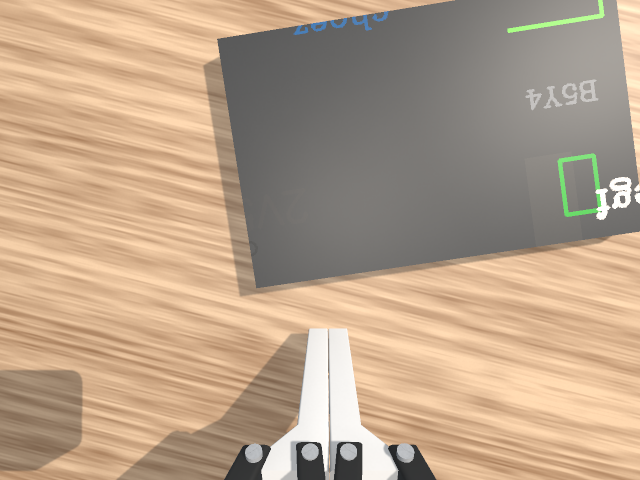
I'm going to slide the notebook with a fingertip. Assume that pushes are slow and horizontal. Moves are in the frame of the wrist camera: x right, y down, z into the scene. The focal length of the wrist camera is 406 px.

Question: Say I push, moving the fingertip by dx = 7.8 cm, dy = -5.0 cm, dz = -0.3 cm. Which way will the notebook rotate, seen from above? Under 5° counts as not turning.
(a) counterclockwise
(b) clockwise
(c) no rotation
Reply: a

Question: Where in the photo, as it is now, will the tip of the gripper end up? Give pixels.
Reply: (531, 217)

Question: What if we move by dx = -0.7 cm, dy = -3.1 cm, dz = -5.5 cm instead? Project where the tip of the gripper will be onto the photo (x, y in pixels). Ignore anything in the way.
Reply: (304, 279)
